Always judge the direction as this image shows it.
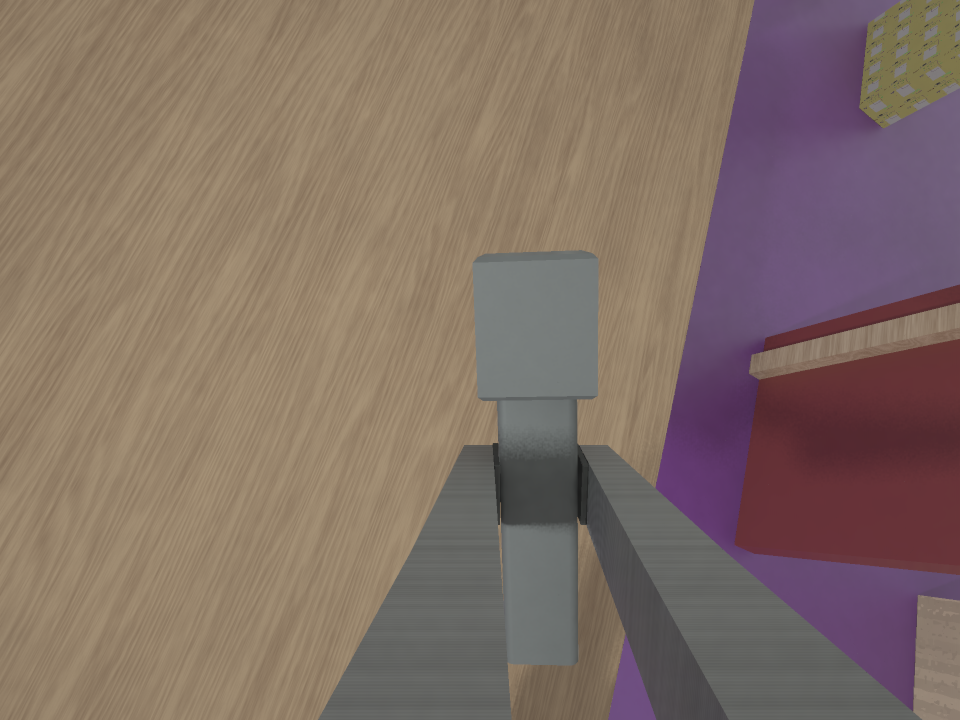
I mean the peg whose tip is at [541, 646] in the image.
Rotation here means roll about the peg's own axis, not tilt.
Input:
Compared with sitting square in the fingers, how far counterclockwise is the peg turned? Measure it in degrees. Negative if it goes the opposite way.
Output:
-4
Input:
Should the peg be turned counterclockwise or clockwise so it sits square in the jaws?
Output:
counterclockwise
